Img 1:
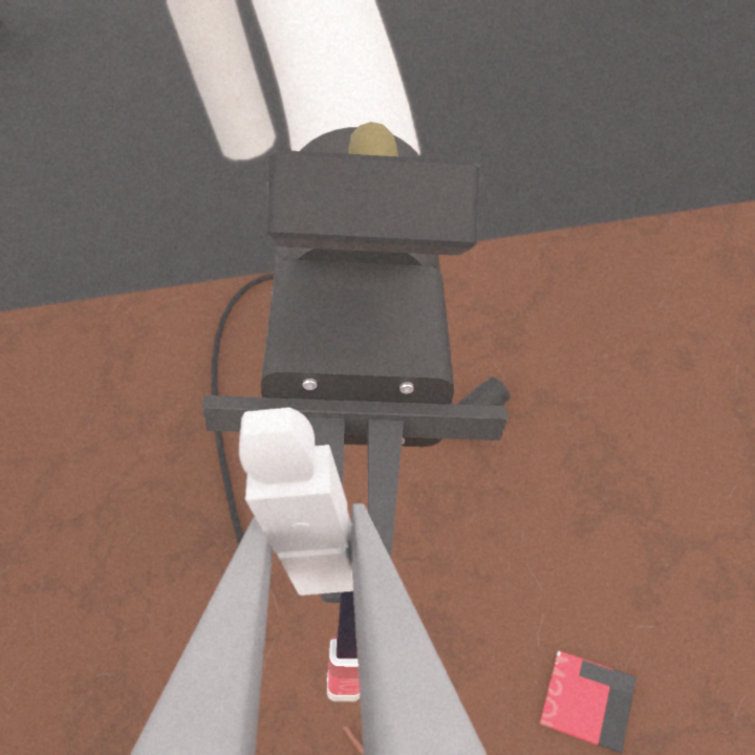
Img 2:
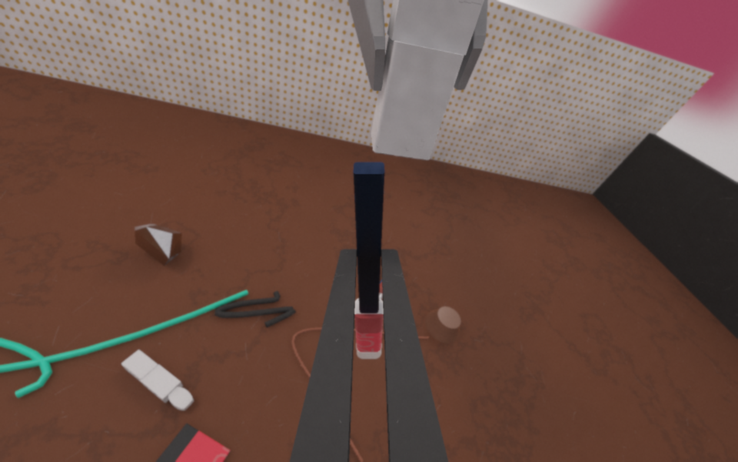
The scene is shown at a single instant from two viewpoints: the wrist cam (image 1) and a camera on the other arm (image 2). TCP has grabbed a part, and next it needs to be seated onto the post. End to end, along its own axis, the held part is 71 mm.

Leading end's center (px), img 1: [328, 567]
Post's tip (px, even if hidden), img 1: [360, 559]
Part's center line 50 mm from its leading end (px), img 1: [290, 477]
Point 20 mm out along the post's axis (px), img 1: [364, 524]
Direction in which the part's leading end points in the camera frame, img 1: [0.10, 0.58, 0.81]
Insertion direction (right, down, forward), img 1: [-0.07, 0.62, 0.78]
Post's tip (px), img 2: [368, 167]
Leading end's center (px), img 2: [398, 146]
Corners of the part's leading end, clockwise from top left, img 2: [370, 133], [421, 140], [429, 161], [373, 152]
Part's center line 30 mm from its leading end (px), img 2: [431, 16]
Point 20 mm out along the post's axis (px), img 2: [368, 92]
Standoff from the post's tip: 0.0042 m
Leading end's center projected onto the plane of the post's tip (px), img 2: [397, 159]
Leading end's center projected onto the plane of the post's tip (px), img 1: [328, 574]

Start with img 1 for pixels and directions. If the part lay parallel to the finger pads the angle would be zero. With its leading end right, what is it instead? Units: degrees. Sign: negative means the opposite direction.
10

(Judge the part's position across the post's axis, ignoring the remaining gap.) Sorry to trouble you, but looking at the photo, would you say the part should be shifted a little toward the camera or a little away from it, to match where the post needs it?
away

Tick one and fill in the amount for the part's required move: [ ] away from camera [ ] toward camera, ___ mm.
Away from camera, 5.0 mm

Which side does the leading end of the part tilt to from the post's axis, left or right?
Right

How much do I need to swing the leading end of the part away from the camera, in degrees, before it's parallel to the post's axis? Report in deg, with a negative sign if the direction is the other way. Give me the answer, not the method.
-4

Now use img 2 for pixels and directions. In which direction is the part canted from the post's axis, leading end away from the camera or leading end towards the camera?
Towards

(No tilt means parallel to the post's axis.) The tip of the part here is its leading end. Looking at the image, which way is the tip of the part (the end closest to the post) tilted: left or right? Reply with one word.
left

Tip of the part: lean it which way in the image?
Right
